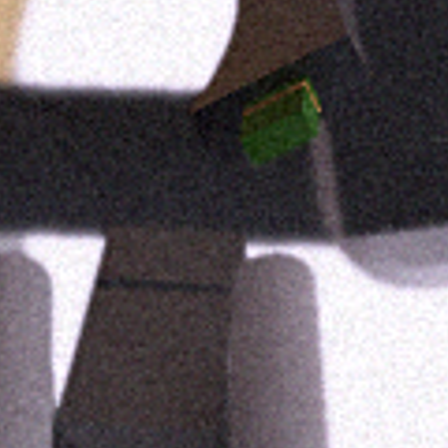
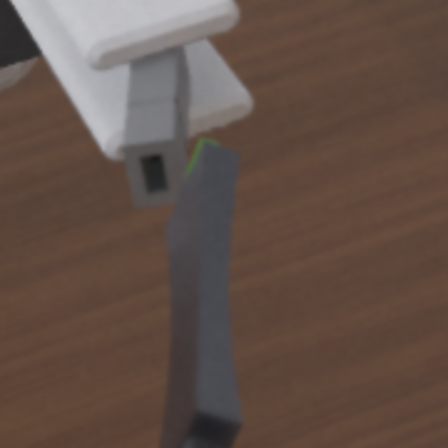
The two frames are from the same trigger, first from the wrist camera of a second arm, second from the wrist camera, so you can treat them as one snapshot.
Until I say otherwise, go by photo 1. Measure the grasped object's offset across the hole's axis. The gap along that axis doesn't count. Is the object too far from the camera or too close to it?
Too close to the camera, by 6 mm.
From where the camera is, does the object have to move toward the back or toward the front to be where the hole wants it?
back
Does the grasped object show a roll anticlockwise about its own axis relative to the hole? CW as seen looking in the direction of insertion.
no
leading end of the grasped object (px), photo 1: (278, 138)
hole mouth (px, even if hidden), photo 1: (175, 279)
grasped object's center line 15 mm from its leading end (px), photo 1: (288, 52)
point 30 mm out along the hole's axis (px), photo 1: (213, 92)
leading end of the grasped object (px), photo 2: (203, 155)
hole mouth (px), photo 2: (154, 173)
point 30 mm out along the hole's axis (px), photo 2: (141, 377)
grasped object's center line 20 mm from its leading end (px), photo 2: (200, 287)
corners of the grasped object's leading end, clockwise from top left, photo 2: (201, 136), (218, 141), (204, 174), (187, 169)
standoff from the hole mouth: 6 mm
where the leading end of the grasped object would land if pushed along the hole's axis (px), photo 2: (203, 123)
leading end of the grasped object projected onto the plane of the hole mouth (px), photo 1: (273, 175)
